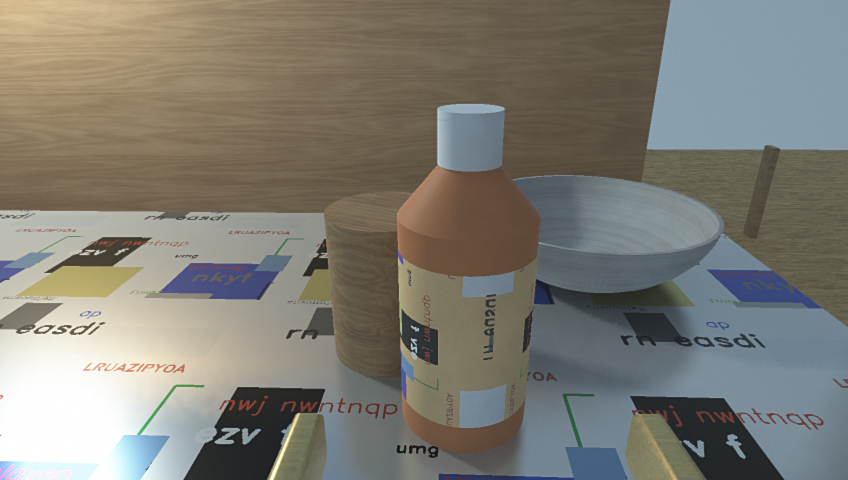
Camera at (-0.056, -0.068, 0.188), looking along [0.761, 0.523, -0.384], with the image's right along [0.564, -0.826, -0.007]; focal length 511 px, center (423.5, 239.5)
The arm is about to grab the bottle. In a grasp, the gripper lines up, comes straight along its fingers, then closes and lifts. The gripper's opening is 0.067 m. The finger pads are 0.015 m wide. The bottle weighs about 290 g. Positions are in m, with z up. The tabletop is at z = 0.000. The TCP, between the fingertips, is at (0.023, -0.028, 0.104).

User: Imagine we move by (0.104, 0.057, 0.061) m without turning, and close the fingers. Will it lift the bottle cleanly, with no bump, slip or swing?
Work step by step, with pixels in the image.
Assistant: Open fingertips: (396, 88) and (569, 87)
Their height above the table: 0.166 m
Way in: clear.
Between the pads: nothing. They close 0.002 m to the side of it.
Answer: No

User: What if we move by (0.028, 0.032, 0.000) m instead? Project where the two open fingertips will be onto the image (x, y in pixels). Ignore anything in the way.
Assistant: (316, 332) and (542, 332)

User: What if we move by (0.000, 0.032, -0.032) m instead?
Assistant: (251, 477) and (491, 478)

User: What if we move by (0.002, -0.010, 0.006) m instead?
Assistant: (366, 427) and (686, 428)

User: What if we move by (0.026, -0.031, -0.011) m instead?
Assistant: (503, 456) and (787, 457)

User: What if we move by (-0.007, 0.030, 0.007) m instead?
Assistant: (208, 378) and (491, 378)

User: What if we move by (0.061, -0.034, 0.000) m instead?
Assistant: (571, 351) and (814, 351)
